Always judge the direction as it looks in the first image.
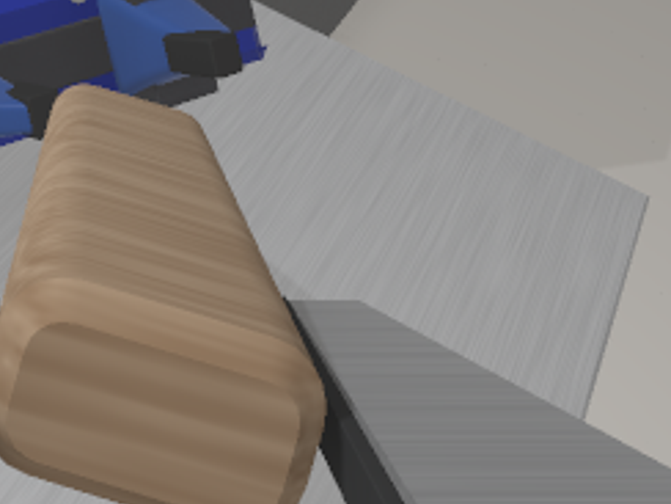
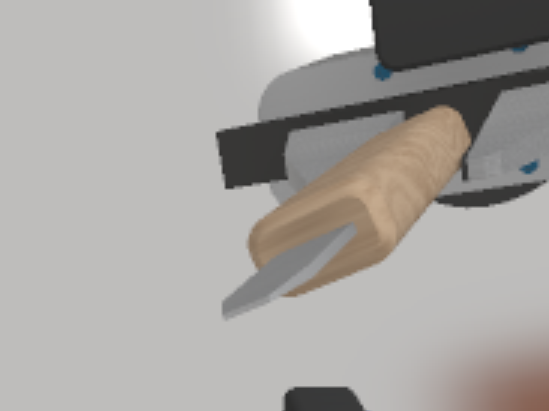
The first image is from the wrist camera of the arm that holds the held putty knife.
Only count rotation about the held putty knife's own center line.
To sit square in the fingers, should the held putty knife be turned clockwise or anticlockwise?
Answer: anticlockwise
